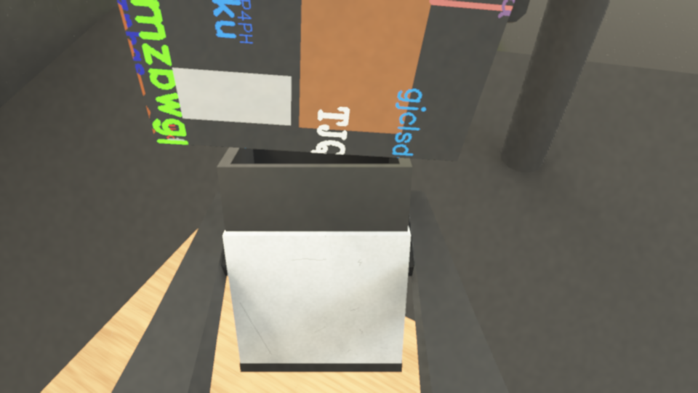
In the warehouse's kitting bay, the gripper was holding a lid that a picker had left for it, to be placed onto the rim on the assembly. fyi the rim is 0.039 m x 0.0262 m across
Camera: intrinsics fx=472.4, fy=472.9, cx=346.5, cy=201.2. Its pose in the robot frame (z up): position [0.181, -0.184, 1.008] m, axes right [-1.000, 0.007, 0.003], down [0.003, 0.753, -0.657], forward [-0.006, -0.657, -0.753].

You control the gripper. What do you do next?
Swing the lid's back end 4 deg to the left and 21 deg away from the viewer, pivoting on its leading end. Shift the lid 2.32 cm away from the viewer. Then slide it straight on.

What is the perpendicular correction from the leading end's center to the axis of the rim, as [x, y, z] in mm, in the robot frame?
[0.9, -21.5, -8.7]

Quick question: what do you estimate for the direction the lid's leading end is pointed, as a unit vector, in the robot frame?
[0.09, 0.02, -1.00]

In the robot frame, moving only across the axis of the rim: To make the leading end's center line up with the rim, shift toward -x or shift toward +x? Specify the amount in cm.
+x, 0.09 cm

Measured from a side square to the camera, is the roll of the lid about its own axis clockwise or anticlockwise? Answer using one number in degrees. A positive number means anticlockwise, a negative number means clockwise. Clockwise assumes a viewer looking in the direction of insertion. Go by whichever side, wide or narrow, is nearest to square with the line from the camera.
-1

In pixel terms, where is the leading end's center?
(314, 92)

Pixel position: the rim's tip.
(318, 144)

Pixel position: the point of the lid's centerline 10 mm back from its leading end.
(316, 35)

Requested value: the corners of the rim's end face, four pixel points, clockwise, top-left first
(242, 126), (399, 126), (412, 167), (216, 167)

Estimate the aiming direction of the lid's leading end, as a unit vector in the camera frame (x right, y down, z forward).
[-0.09, 0.67, 0.74]

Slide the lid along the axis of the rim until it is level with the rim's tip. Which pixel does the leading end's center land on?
(317, 188)

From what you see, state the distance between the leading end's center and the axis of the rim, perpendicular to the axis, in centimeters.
2.32 cm
